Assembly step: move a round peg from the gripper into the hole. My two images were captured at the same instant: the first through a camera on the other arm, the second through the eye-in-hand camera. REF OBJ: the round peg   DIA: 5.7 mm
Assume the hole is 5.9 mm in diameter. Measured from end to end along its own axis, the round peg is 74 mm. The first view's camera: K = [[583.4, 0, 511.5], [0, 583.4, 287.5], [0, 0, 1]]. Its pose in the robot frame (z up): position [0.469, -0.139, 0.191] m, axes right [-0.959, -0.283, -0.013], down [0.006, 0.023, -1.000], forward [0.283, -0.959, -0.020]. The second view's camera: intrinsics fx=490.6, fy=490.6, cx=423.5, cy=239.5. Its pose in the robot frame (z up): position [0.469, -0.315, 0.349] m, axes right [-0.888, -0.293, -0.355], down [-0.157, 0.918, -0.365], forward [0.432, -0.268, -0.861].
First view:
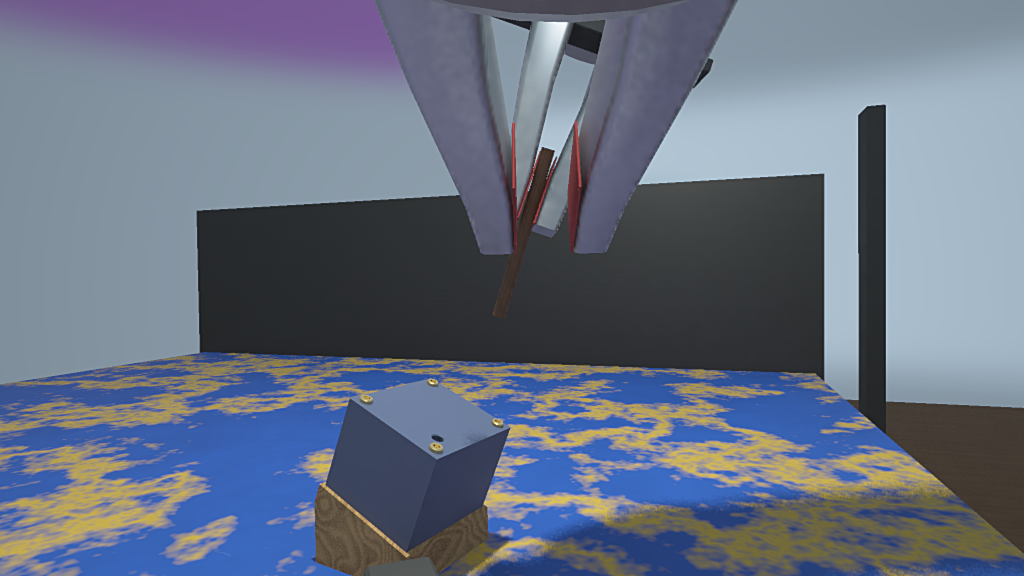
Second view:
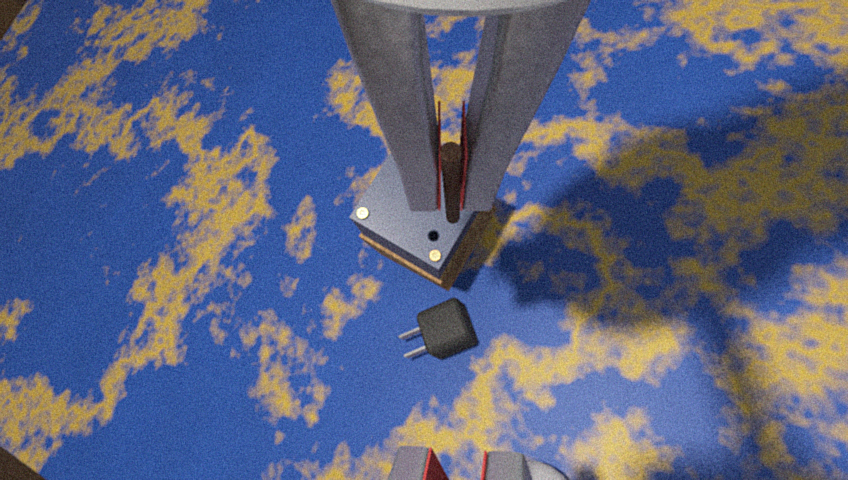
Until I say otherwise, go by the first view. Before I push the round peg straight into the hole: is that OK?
Not yet. Shift the round peg 8.9 mm left and 5.8 mm away from the camera. Then guide it straight in.

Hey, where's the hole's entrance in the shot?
[438, 437]

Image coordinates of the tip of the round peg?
[498, 315]

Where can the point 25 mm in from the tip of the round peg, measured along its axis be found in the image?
[514, 261]

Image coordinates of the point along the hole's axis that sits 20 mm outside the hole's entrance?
[450, 400]

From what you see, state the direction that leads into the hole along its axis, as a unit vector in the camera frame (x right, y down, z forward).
[-0.31, 0.93, 0.22]

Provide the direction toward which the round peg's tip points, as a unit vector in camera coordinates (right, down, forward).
[-0.28, 0.94, 0.22]

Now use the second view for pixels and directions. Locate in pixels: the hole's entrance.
[433, 235]

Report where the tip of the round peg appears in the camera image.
[452, 217]

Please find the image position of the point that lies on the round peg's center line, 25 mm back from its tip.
[452, 200]

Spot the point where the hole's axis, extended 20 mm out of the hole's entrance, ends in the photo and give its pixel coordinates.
[433, 228]

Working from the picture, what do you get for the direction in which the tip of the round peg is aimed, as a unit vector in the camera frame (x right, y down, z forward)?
[0.07, 0.19, 0.98]

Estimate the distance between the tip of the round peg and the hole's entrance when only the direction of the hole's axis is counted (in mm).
67.3

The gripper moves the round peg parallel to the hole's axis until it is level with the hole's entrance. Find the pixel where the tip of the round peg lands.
[449, 246]

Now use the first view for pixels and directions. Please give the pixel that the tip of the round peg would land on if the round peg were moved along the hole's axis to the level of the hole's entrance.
[454, 449]
